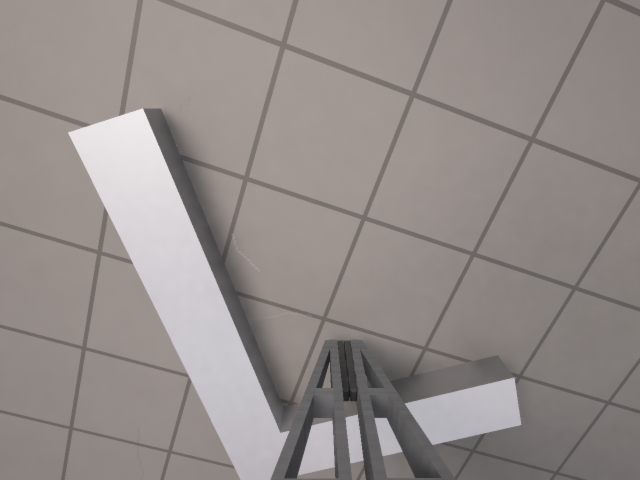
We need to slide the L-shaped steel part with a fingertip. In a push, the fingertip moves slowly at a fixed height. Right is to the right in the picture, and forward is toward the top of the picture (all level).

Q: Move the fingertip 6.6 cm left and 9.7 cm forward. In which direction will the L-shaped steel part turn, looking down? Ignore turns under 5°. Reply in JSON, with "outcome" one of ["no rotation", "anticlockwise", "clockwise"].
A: {"outcome": "no rotation"}

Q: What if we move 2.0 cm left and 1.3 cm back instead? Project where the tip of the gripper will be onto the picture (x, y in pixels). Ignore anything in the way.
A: [286, 377]
